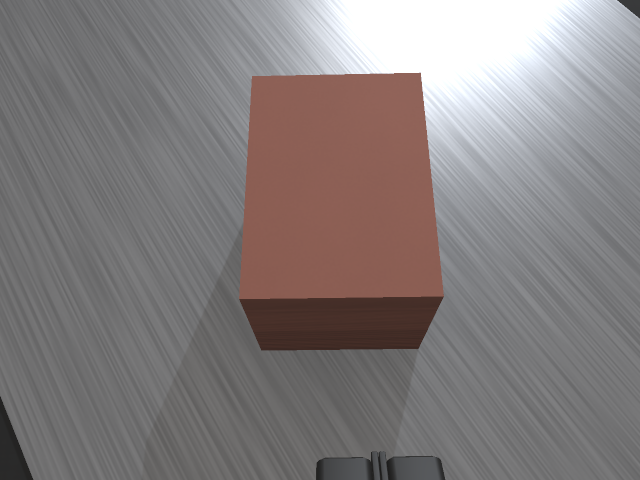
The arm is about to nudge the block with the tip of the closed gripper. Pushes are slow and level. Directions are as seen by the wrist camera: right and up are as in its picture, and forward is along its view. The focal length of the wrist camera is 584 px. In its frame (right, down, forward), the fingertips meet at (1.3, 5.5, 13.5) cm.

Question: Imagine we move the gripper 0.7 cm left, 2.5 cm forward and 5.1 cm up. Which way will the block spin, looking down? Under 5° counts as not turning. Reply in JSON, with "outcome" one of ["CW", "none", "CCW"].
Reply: {"outcome": "none"}

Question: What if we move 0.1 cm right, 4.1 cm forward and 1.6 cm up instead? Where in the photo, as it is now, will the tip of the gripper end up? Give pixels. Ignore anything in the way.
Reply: (366, 368)

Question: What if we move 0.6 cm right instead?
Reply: (404, 477)
